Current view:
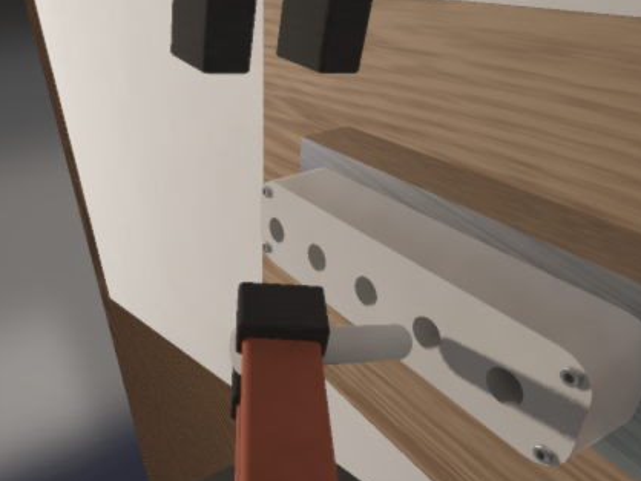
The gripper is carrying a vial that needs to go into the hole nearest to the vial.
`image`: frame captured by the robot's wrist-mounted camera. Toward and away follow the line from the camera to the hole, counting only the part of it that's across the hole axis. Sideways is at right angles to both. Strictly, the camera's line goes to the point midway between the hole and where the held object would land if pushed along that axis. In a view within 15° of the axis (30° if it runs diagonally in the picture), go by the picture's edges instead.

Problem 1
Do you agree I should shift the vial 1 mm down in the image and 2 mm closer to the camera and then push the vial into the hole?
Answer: Not yet. Tilt the vial's tail end 15° down in the image and 11° farther from the camera, pivoting on its tip. Then make that move, and guide it straight in.

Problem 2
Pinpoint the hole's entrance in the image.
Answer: (426, 333)

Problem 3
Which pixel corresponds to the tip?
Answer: (400, 341)

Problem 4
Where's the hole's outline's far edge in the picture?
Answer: (415, 338)

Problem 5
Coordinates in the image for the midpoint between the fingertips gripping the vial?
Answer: (274, 334)

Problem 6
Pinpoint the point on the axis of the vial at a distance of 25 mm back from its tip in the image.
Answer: (335, 345)

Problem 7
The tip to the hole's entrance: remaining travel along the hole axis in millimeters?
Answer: 9 mm

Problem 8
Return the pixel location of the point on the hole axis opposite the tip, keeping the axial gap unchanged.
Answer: (404, 343)

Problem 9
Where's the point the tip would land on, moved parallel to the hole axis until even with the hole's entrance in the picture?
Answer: (421, 332)

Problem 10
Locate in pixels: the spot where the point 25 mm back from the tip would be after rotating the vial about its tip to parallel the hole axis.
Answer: (334, 370)
